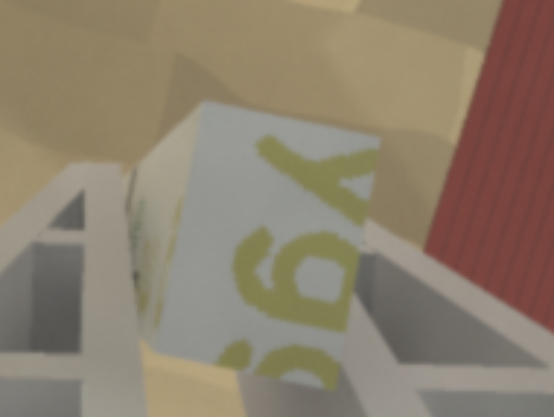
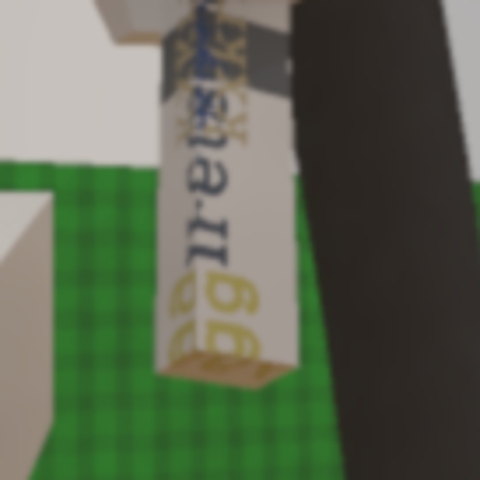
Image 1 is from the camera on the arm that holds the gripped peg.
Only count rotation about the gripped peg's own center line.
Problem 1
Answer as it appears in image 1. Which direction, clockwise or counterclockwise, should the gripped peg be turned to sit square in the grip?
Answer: Counterclockwise
